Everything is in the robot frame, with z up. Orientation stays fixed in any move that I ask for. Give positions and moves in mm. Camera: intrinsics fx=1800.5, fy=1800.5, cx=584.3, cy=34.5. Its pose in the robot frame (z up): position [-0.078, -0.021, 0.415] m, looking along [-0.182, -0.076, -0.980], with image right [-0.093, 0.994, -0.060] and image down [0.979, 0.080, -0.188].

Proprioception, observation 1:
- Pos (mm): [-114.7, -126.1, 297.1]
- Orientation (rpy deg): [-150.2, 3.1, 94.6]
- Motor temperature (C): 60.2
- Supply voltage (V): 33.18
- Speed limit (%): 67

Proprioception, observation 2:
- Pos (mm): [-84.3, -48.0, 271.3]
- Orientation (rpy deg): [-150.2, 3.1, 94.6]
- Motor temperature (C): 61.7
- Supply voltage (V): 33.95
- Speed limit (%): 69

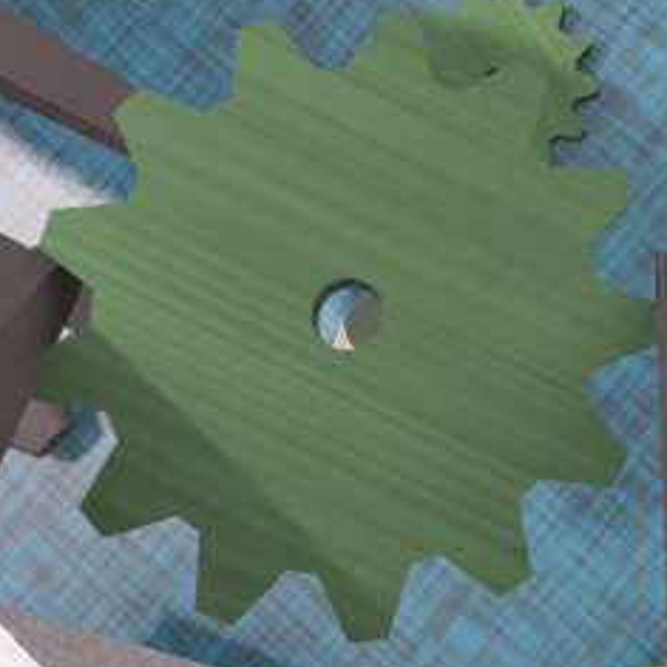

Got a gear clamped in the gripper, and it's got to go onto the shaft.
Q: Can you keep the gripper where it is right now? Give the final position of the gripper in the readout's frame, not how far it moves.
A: [-84.3, -48.0, 271.3]

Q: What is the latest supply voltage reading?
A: 33.95 V

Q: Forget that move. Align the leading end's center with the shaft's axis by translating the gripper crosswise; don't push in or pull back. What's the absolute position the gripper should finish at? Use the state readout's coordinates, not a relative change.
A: [-85.2, -47.2, 271.2]

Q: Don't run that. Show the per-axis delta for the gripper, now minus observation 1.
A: [30.4, 78.1, -25.8]
